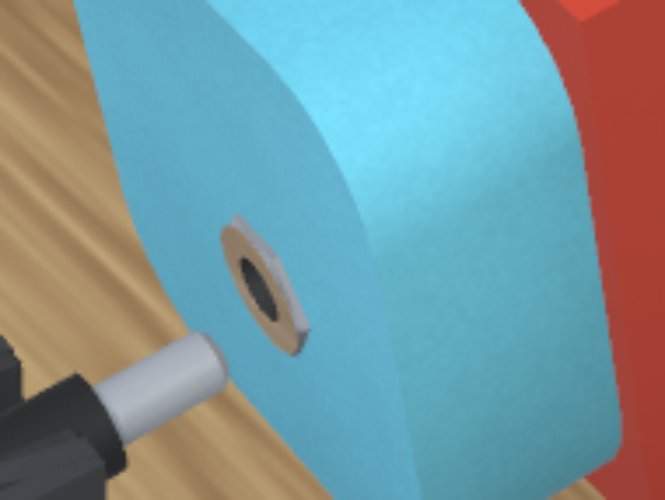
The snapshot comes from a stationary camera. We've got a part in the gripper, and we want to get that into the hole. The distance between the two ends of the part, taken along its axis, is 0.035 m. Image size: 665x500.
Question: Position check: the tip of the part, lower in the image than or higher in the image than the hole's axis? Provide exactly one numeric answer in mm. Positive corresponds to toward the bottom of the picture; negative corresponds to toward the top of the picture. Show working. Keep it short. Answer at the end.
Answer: Tip at (217, 355), hole at (259, 289)
Gap along the axis ≈ 5.1 mm
Pushed straight in, it lands at (270, 325)
Its miss has a component of 36.9 px toward the bottom of the picture
Scale that way ≈ 12.05 px/mm
Offset = 36.9 / 12.05 = 3.1 mm
Answer: 3.1
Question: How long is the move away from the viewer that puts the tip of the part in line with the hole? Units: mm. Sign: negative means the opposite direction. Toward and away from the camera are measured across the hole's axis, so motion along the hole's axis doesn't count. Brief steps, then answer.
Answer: Tip at (217, 355), hole at (259, 289)
Gap along the axis ≈ 5.1 mm
Pushed straight in, it lands at (270, 325)
Its miss has a component of 7.2 px away from the viewer
Scale that way ≈ 3.14 px/mm
Offset = 7.2 / 3.14 = 2.3 mm
Answer: -2.3
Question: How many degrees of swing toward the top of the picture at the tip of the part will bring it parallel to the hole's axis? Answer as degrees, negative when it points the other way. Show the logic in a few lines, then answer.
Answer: Tip at (217, 355)
10 mm back along its center line: (110, 415)
If it were straight, that would be at (110, 415)
The difference has a component of 0.0 px toward the top of the picture
At about 12.31 px/mm, that's 0.0 / 12.31 = 0.0 mm
Its back end leans asin(0.0 / 10) = 0° that way
Answer: 0
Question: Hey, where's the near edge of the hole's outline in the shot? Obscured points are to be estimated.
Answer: (267, 284)
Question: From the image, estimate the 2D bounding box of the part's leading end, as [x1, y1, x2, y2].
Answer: [205, 334, 229, 375]
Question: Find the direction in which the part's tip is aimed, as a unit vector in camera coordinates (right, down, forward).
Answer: [0.79, -0.41, 0.45]
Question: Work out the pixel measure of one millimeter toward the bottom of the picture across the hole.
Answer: 12.1
